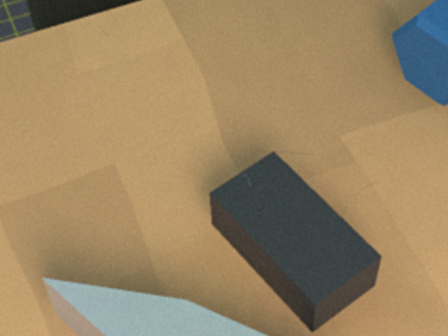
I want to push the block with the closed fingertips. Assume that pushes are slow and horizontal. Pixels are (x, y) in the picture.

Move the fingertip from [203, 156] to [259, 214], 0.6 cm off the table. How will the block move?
It slides along with almost no turn.
